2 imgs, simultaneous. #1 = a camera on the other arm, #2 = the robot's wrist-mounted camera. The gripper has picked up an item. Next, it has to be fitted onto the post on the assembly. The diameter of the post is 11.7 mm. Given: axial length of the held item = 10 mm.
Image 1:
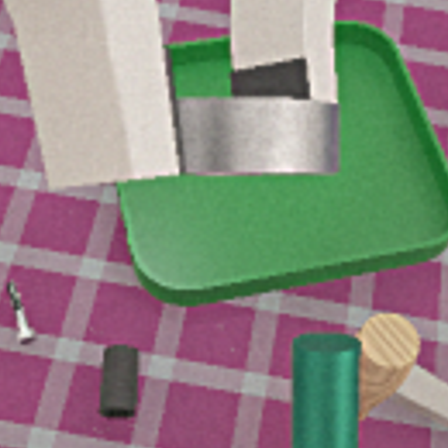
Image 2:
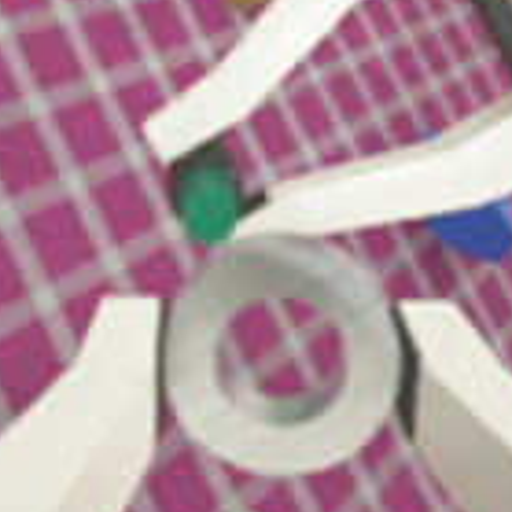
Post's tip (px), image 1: [326, 341]
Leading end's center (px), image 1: [218, 172]
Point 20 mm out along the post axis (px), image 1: [329, 225]
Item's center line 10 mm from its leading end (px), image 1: [218, 108]
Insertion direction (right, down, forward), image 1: [0.00, 0.97, 0.23]
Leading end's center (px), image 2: [279, 337]
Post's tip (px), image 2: [210, 218]
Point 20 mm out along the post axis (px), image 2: [213, 242]
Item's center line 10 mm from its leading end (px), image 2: [280, 361]
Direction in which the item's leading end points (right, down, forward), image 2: [0.06, -0.10, 0.99]
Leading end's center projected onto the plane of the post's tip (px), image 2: [264, 286]
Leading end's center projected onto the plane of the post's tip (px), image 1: [220, 346]
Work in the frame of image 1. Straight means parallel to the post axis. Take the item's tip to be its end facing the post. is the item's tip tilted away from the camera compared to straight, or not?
no
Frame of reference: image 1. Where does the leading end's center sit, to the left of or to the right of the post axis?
Left
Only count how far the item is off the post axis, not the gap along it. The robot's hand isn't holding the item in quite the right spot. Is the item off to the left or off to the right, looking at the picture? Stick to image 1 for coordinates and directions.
It's off to the left.
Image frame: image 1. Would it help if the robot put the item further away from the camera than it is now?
Yes
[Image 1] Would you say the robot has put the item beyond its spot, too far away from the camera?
No
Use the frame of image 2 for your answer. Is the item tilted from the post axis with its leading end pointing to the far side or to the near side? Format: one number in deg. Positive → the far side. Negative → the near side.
-1.4
